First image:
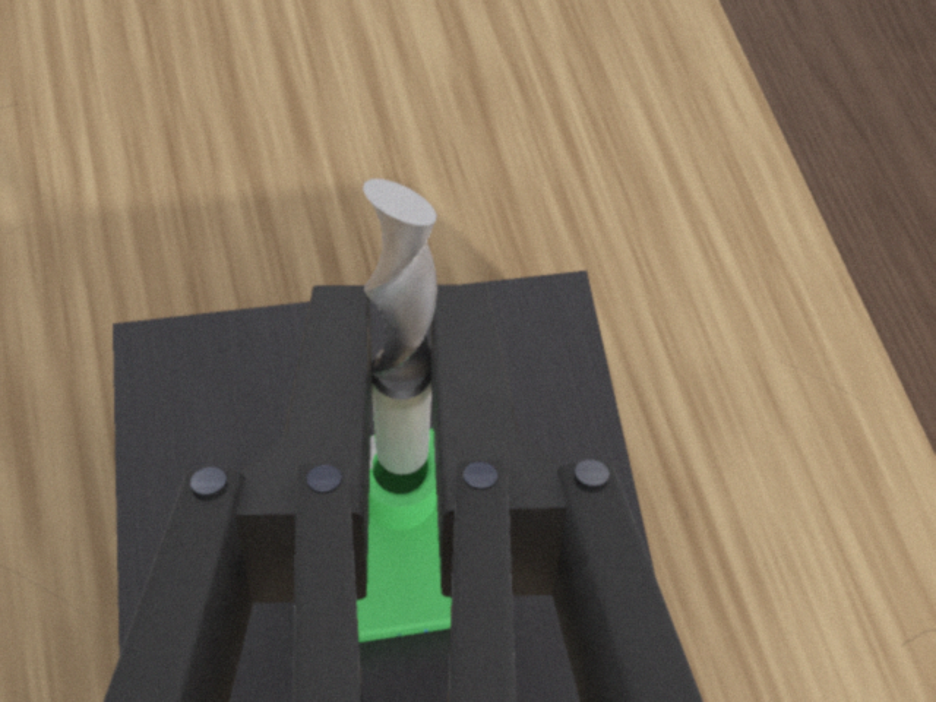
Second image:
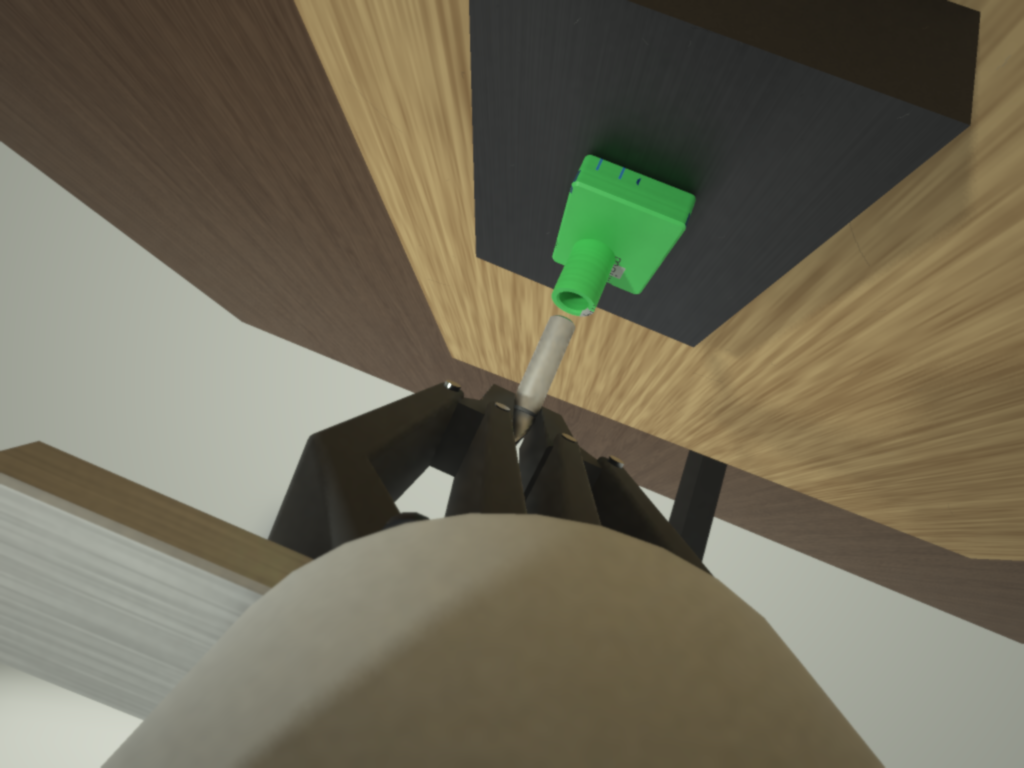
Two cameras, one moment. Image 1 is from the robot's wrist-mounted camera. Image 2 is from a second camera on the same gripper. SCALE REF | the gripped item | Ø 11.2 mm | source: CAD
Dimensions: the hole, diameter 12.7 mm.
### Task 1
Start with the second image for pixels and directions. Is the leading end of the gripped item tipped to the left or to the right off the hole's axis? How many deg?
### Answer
0°
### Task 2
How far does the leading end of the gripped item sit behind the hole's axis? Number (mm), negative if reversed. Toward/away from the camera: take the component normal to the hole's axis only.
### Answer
1
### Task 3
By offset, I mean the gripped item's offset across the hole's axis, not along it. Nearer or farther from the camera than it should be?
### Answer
farther
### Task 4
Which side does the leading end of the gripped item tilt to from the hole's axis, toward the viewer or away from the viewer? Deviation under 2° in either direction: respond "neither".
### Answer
toward
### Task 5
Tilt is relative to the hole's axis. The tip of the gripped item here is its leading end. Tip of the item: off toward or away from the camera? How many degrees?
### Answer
Toward, 5°
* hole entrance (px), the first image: (400,465)
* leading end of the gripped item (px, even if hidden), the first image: (402,451)
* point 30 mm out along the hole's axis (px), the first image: (400,426)
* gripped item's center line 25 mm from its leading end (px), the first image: (401,404)
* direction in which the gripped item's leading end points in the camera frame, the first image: [-0.05, 0.46, 0.89]
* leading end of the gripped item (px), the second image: (563,320)
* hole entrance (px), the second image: (572,302)
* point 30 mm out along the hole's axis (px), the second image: (545,365)
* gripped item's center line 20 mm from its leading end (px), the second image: (544,364)
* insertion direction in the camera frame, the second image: [0.40, -0.87, 0.30]
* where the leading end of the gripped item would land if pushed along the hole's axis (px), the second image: (571,303)
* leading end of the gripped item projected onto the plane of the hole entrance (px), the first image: (402,462)
